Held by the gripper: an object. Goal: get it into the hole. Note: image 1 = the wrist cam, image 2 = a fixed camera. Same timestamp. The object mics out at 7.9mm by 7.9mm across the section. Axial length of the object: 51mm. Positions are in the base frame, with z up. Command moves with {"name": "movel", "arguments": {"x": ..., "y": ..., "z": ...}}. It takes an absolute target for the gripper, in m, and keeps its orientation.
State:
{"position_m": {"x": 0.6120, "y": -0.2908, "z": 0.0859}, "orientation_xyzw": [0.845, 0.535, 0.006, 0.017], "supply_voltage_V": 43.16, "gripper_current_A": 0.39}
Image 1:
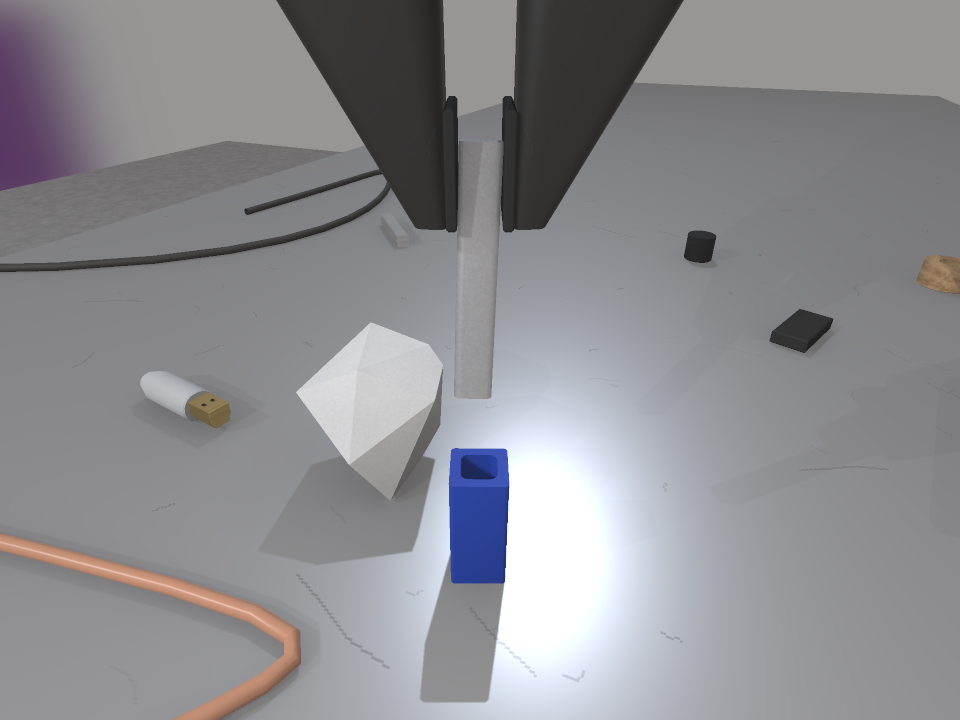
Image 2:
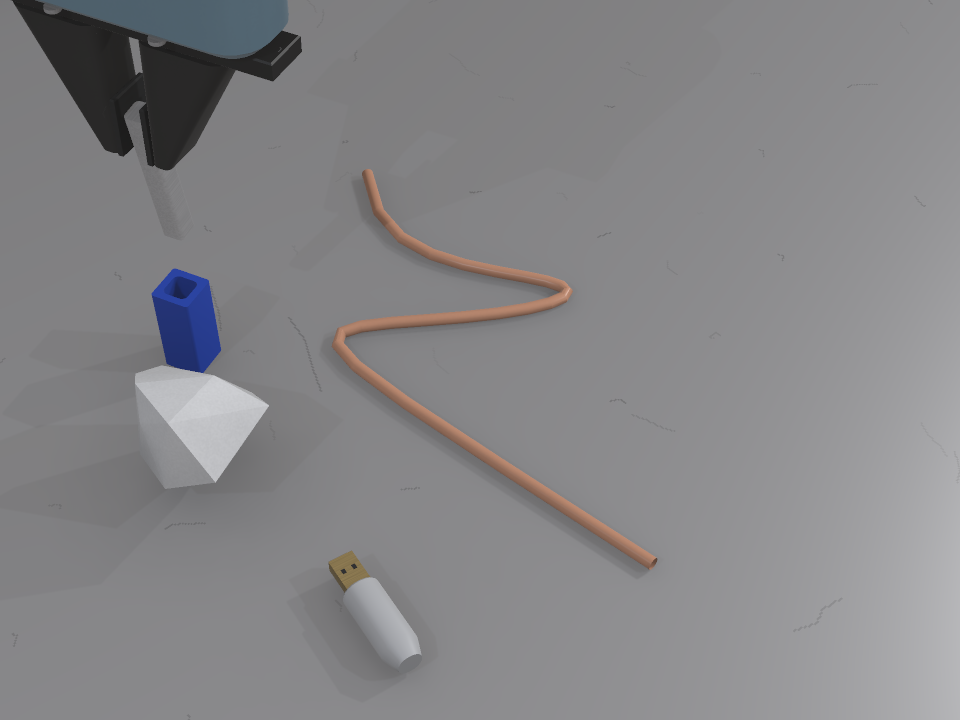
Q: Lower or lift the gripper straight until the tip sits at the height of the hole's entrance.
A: {"name": "movel", "arguments": {"x": 0.6120, "y": -0.2908, "z": 0.0621}}

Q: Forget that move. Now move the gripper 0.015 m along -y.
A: {"name": "movel", "arguments": {"x": 0.6120, "y": -0.3058, "z": 0.0859}}
